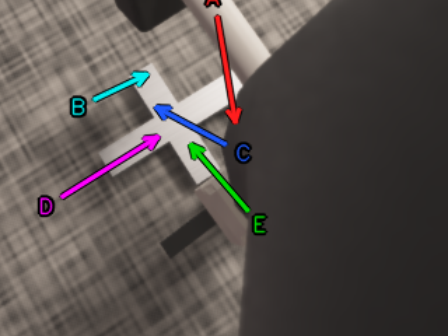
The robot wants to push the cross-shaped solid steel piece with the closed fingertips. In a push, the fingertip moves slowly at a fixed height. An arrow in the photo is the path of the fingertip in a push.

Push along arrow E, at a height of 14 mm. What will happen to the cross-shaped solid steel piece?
It slides along with almost no turn.
